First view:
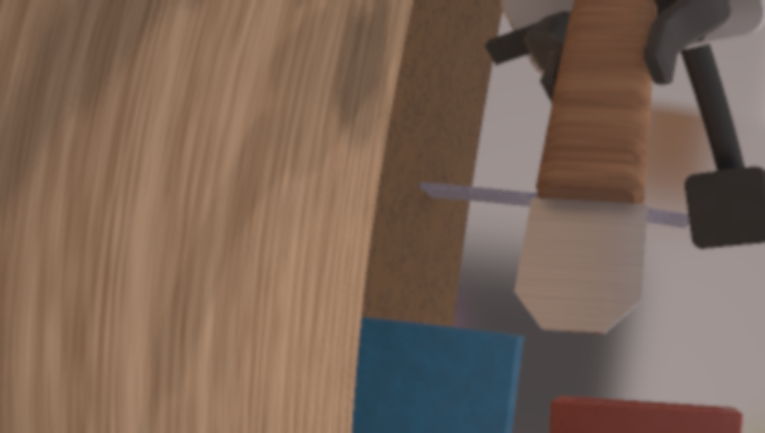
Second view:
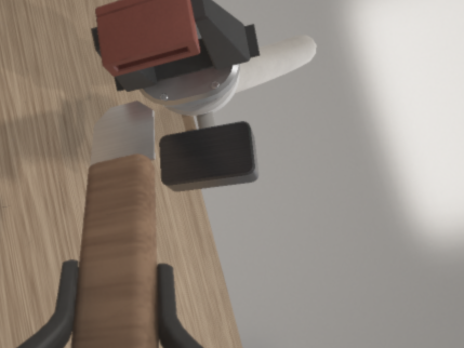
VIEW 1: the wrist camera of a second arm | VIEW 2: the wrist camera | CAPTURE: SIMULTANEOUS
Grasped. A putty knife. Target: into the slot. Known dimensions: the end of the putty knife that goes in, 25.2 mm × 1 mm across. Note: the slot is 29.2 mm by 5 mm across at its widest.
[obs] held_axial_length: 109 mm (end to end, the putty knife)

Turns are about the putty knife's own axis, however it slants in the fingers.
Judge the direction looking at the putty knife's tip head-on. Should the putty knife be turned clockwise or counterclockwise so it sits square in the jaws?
Counterclockwise
